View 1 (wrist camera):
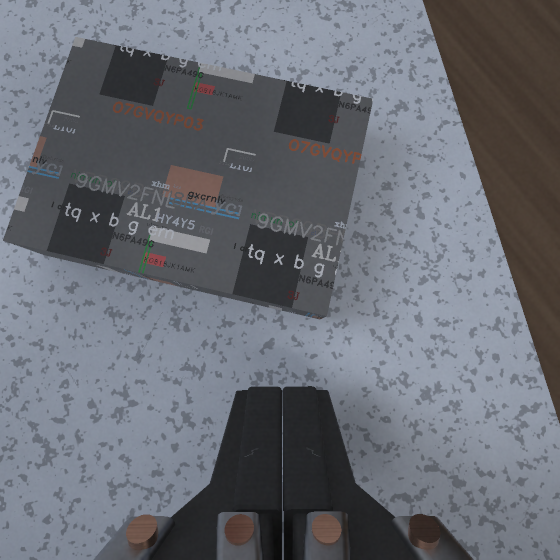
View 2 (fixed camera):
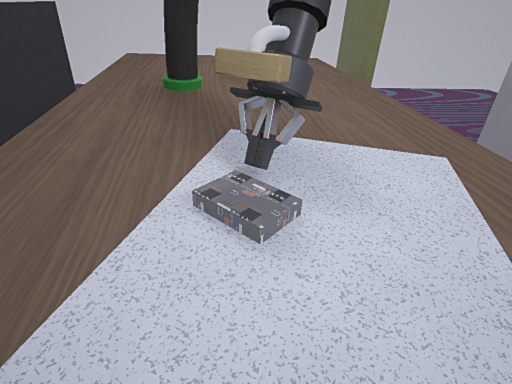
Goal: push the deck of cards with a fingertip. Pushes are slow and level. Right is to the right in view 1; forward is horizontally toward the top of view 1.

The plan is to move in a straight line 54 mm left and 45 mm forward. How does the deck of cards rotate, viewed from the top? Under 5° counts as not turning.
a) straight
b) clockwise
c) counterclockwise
b
